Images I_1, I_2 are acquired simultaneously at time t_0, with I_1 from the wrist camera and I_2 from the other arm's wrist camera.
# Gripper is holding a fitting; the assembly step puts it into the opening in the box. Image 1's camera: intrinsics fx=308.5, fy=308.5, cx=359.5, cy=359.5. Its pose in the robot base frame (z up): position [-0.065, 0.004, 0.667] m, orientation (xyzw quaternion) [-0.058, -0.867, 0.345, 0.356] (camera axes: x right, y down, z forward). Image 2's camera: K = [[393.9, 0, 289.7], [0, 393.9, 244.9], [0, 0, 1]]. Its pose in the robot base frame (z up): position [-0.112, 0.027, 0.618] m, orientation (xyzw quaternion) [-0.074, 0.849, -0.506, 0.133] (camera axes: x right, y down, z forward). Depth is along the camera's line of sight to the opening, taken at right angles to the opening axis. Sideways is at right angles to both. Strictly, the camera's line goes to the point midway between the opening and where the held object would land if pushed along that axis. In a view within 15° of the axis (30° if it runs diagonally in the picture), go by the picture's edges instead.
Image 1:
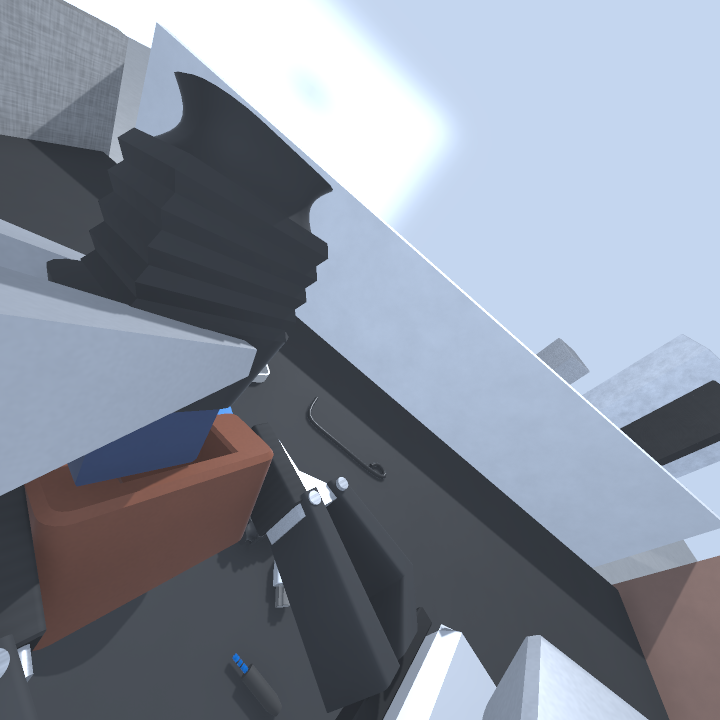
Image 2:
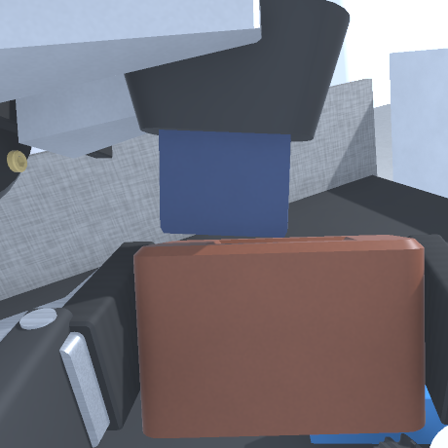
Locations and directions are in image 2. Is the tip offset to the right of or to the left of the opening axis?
left
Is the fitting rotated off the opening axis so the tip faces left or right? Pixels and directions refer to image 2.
left
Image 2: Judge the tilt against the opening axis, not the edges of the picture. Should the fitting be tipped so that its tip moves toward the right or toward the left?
Its tip should move toward the right.
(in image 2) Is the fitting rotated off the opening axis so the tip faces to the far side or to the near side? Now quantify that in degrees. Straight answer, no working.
far side, 6°
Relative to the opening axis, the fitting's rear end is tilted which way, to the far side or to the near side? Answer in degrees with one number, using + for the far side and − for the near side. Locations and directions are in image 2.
-6
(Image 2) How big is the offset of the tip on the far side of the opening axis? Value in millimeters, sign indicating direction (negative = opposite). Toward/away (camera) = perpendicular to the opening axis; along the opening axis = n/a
-1.8
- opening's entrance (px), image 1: (174, 447)
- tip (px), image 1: (134, 457)
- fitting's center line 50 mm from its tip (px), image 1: (217, 258)
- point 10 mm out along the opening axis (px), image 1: (184, 415)
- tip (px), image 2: (227, 232)
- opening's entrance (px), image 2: (281, 240)
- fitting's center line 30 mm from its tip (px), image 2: (230, 74)
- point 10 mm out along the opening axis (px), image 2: (279, 191)
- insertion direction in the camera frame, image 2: [0.03, 1.00, 0.06]
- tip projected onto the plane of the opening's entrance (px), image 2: (228, 242)
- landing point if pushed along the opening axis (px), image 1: (132, 464)
